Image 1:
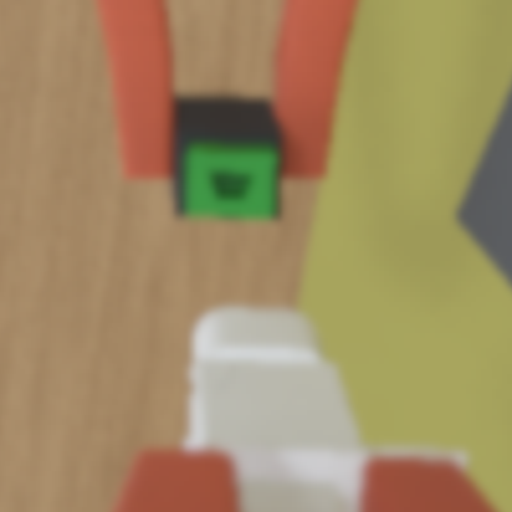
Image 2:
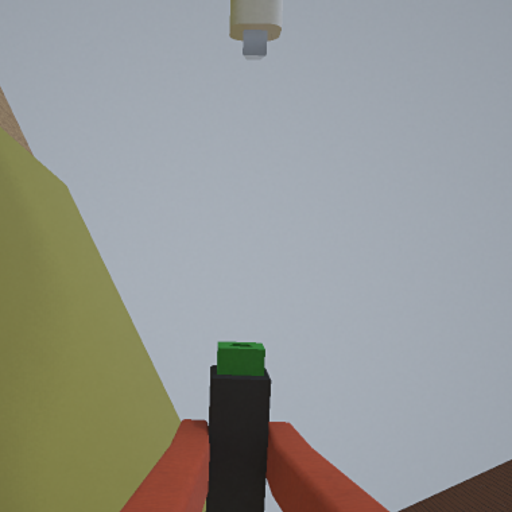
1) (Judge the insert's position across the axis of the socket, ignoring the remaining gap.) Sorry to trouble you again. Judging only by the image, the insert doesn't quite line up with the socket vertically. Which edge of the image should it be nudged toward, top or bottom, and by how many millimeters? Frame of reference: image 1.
Top, 2.7 mm
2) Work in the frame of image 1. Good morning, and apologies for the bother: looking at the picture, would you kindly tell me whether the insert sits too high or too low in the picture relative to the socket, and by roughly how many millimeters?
Too low, by 2.7 mm
